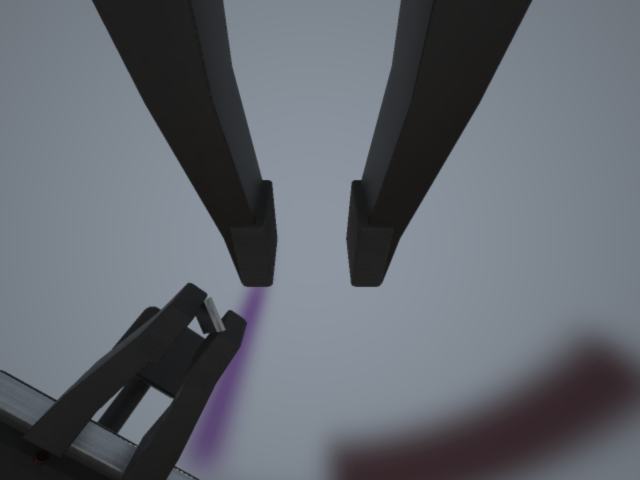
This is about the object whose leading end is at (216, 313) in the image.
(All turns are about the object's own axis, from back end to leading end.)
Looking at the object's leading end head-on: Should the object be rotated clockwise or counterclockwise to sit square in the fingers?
Counterclockwise

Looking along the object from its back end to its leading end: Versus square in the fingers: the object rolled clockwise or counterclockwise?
Counterclockwise

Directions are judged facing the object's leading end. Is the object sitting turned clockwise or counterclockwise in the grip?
Clockwise

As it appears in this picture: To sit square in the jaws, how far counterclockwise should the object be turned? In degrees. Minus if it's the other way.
31.2
